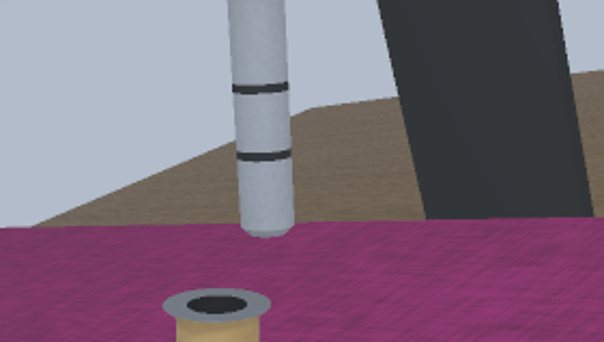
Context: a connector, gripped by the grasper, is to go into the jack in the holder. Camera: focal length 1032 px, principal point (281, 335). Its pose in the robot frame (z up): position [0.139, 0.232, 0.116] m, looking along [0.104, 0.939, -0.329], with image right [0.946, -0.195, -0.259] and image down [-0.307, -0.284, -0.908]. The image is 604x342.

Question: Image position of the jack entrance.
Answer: (217, 304)

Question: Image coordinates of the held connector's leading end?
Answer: (268, 232)

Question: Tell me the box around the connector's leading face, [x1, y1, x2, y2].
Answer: [249, 228, 286, 237]

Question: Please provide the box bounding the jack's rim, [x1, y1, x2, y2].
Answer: [186, 295, 247, 314]

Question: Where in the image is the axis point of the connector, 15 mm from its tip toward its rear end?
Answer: (261, 104)

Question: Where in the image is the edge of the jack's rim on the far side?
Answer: (217, 295)

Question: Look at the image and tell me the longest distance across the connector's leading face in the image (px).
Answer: 37

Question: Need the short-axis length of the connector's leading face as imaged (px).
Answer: 9

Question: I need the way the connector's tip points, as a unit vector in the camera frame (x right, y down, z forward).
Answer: [0.05, 0.94, 0.33]

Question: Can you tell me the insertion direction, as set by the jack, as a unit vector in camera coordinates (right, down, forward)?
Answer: [0.00, 0.94, 0.34]

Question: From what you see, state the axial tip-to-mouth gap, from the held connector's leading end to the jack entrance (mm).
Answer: 7.3

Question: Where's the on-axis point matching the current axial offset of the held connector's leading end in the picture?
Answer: (215, 243)

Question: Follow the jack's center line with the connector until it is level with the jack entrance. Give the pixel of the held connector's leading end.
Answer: (268, 291)

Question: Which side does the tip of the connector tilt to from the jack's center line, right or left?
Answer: right

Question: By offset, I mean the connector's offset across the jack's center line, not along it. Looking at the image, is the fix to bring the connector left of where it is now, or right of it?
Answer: The fix is to bring it left.

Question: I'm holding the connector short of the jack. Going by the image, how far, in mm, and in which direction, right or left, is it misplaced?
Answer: 6.1 mm, right

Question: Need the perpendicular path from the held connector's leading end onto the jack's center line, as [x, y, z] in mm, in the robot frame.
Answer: [-6.6, -3.9, 1.5]

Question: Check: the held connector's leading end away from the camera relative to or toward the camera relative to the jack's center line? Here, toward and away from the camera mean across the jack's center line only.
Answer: away

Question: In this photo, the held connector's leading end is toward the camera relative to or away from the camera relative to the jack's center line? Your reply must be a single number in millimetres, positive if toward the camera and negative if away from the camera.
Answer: -4.9

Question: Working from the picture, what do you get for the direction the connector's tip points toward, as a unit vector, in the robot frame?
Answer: [-0.21, 0.04, -0.98]

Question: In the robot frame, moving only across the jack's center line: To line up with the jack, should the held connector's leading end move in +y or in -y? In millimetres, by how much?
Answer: 3.9 mm -y

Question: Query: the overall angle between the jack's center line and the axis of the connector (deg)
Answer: 3
